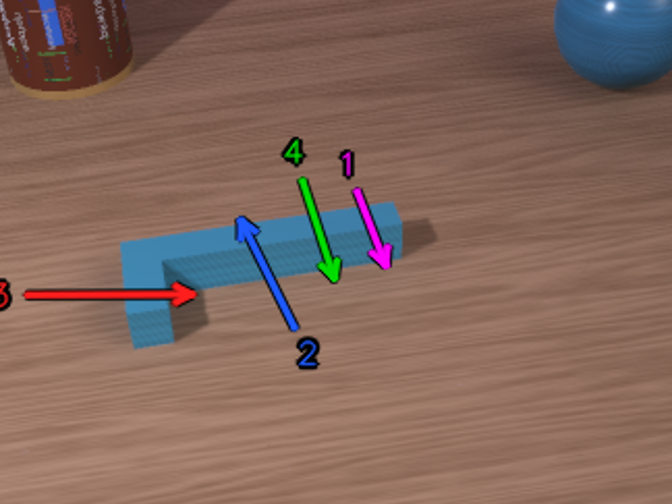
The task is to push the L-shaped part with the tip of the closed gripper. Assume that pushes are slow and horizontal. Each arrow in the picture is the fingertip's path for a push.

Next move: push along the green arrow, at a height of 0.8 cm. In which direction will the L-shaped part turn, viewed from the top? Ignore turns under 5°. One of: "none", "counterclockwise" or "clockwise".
clockwise
